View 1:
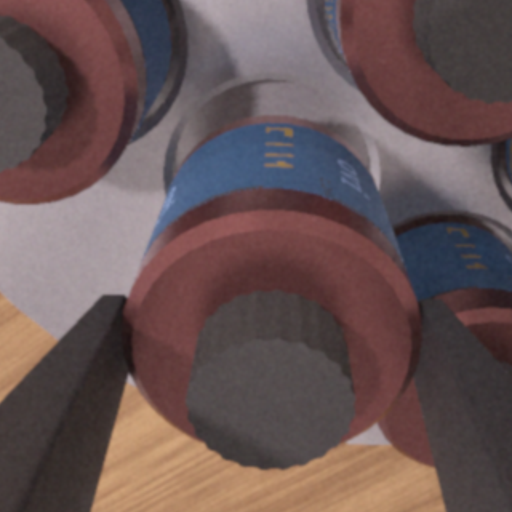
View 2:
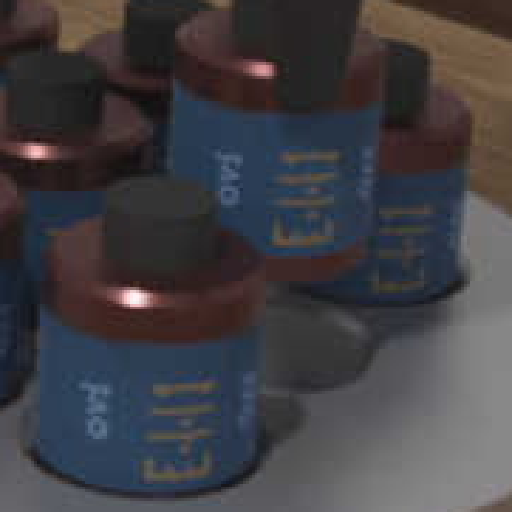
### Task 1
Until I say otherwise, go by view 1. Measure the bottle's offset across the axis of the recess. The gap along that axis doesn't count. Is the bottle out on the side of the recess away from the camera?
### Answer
No
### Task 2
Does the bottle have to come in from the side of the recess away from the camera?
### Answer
No
